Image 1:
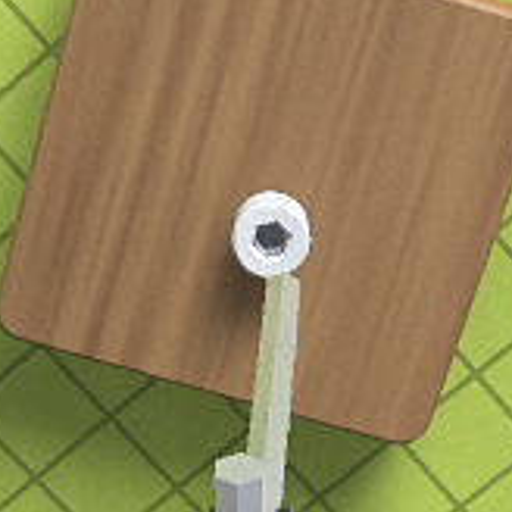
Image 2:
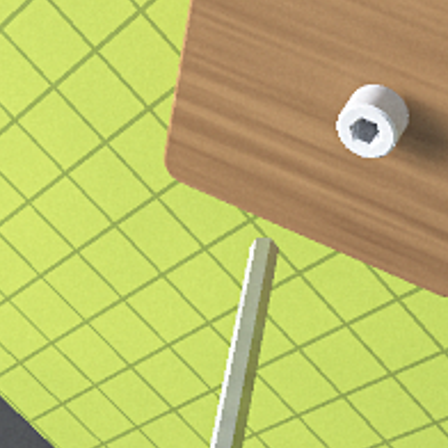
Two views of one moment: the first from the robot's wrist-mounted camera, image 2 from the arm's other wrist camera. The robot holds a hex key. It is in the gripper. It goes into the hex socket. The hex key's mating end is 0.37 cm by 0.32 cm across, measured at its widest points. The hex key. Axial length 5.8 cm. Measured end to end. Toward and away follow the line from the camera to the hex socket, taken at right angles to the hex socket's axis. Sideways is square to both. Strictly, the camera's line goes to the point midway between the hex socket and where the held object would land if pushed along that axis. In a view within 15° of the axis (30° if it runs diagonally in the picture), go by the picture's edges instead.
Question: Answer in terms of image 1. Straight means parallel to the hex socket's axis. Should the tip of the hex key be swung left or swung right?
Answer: It should be swung left.
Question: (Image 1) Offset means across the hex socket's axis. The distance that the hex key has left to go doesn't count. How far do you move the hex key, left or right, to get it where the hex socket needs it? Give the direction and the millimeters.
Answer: 1.0 mm left
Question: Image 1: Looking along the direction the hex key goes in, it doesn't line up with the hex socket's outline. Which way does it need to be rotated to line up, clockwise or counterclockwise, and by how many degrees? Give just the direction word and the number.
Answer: clockwise 16
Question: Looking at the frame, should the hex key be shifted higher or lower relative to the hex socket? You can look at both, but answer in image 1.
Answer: Lower
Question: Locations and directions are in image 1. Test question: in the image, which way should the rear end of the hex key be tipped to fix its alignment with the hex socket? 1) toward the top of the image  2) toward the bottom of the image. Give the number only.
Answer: 1
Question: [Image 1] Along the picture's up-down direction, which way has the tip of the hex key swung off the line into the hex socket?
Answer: Upward
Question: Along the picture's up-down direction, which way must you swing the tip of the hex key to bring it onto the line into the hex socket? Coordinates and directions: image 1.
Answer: Downward
